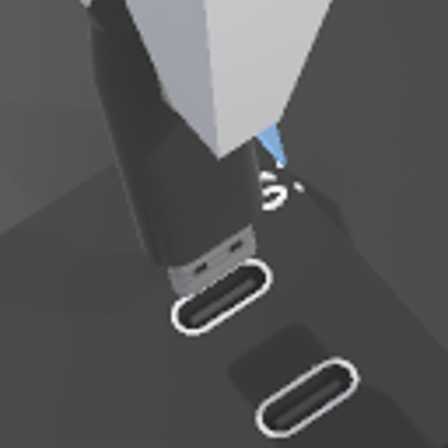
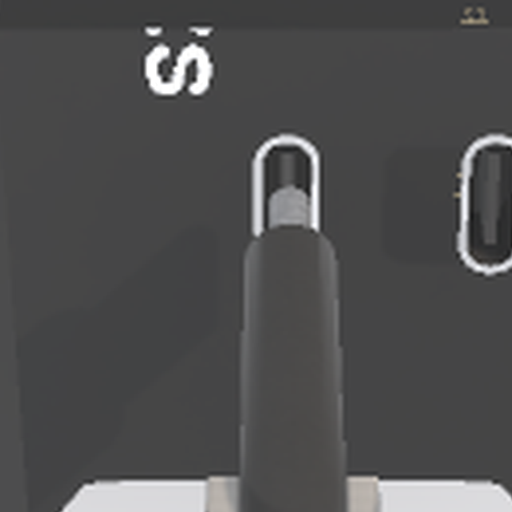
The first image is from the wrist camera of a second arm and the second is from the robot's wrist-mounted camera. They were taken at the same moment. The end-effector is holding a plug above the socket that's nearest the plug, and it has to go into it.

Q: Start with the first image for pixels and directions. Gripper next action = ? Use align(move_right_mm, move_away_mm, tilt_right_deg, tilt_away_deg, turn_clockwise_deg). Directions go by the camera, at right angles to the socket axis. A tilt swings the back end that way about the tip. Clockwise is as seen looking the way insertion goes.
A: align(-0.1, 0.2, 0, 0, 0)
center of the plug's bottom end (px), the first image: (215, 268)
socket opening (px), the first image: (221, 296)
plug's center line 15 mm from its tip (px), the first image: (190, 171)
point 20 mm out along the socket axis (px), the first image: (189, 169)
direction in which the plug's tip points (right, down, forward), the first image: [0.04, 0.44, 0.90]
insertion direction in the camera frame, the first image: [0.04, 0.44, 0.90]
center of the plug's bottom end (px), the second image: (289, 244)
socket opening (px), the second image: (287, 205)
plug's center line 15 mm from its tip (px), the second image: (291, 375)
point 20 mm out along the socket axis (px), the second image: (287, 374)
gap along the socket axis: 0.50 cm
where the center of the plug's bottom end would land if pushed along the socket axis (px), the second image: (289, 205)
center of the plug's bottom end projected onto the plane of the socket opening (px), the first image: (222, 298)
